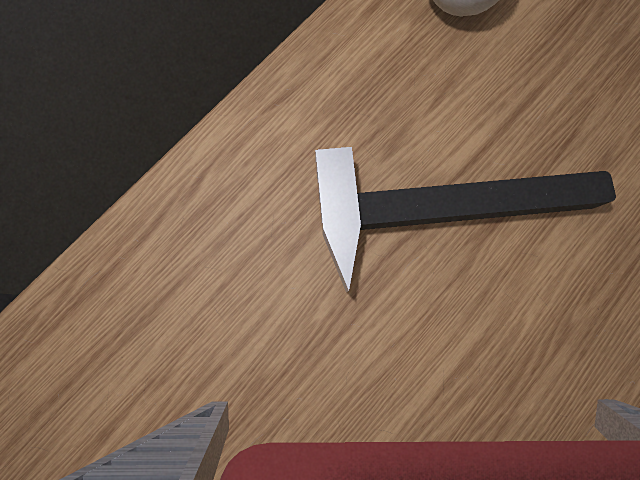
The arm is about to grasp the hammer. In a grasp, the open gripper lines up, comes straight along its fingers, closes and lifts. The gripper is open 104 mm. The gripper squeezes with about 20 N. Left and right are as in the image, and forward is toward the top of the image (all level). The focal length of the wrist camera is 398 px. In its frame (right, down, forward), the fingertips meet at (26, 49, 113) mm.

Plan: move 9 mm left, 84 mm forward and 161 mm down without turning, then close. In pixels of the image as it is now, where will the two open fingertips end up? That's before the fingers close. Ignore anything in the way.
(270, 232) and (415, 232)

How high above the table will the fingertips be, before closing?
11 mm

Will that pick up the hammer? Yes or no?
Yes

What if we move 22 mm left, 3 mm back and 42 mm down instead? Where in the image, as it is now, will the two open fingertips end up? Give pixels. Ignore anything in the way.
(195, 396) and (465, 395)

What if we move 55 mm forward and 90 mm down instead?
(270, 261) and (466, 261)

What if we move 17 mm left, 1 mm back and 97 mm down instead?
(237, 369) and (436, 368)

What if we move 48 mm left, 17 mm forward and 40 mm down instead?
(129, 343) and (398, 342)

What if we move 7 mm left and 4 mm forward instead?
(204, 399) and (570, 397)

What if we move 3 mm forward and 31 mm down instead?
(247, 385) and (536, 384)
